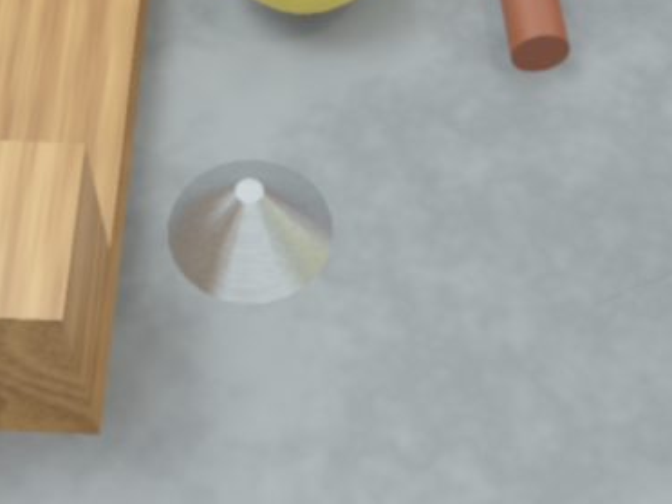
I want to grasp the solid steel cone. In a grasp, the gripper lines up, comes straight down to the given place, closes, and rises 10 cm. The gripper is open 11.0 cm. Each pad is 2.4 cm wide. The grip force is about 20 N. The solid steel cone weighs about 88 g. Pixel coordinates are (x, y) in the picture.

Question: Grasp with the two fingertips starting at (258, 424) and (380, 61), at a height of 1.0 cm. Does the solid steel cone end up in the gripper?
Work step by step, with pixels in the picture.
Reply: Way in: clear.
The fingers overlap it by 0.4 cm from their tips.
They meet a corner or a slope.
That's too steep for friction to hold.
Answer: No
